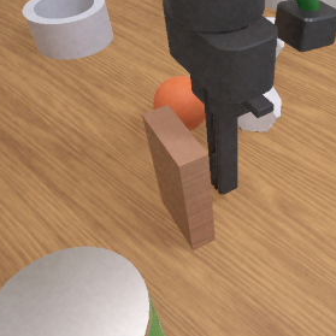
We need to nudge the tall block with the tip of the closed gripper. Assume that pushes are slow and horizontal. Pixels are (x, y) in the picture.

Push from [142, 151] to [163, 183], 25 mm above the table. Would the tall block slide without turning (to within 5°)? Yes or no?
Yes
